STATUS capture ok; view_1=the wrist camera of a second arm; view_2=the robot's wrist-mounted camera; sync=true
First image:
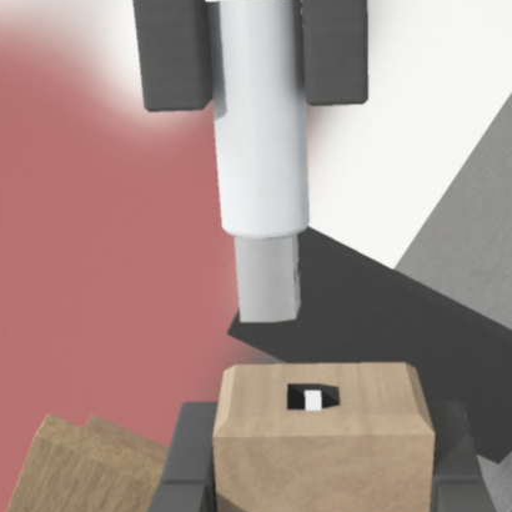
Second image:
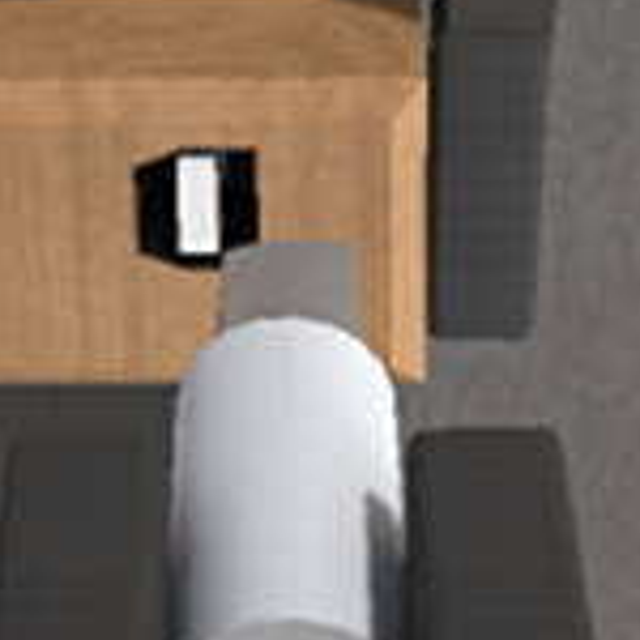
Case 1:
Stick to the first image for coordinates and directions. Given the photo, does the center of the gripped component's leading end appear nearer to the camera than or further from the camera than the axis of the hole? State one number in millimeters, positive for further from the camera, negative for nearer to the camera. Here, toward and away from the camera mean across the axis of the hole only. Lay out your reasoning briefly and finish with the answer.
The first image: tip at [271, 312], hole at [313, 396]
The second image: tip at [283, 299], hole at [196, 210]
Let g be the gap along the axis, d the offset away from the first image's camera, and s the offset to the right in the first image
s ≈ -5.6 mm
In the first image it looks 11.5 mm out along the axis: 0.89 g + 0.46 d + 0.01 s = 11.5
In the second image it looks 4.5 mm out along the axis: 0.42 g + 0.9 d + 0.13 s = 4.5
Solving: g = 13.2 mm, d = -0.3 mm
Answer: -0.3
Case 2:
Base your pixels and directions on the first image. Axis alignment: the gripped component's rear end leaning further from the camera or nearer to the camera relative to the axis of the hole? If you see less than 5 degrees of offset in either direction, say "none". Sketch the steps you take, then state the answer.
If it were straight, the gripped component would be seen about 68° from end-on
It's seen about 71° from end-on
Its rear end leans 71 - 68 = 3° further from the camera, so its tip points nearer to the camera
Answer: none
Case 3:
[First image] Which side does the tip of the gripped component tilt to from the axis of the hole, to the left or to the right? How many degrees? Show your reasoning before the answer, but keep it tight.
Tip at [271, 312]
30 mm back along its center line: [258, 84]
If it were straight, that would be at [264, 85]
The difference has a component of 6.8 px to the left
At about 8.12 px/mm, that's 6.8 / 8.12 = 0.8 mm
Its rear end leans asin(0.8 / 30) = 2° that way, so its tip points to the right
Answer: 2 degrees right
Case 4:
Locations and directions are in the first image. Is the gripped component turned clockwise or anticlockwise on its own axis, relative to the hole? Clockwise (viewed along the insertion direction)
clockwise
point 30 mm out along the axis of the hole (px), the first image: [311, 191]
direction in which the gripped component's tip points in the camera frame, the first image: [0.03, 0.92, 0.40]
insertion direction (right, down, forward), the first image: [0.00, 0.90, 0.44]
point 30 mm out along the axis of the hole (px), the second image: [168, 448]
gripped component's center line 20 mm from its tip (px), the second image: [285, 487]
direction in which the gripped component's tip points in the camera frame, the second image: [0.03, -0.49, 0.87]
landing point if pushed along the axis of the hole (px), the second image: [288, 202]
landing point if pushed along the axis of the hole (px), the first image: [274, 398]
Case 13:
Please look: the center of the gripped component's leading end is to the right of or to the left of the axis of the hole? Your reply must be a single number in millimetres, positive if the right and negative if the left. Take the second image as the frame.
5.6
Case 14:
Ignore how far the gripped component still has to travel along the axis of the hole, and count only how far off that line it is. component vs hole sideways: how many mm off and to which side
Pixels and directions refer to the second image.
5.6 mm, right
